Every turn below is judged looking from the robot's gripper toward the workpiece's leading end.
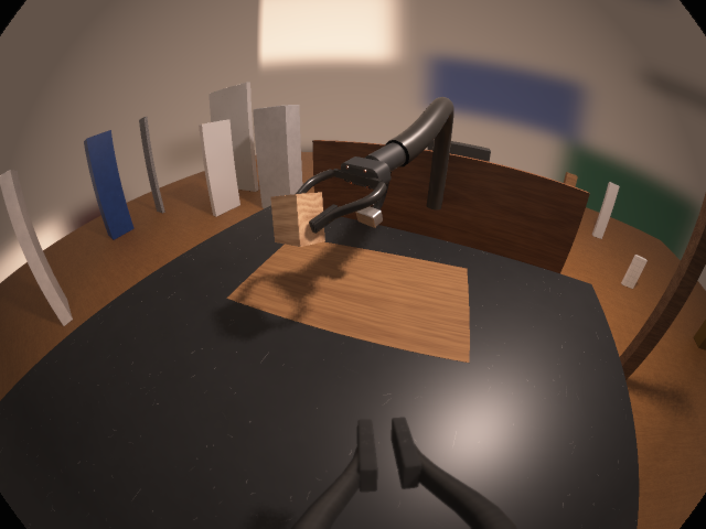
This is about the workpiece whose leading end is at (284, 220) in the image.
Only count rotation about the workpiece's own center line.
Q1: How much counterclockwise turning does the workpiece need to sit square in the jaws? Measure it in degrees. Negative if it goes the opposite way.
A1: 14.9
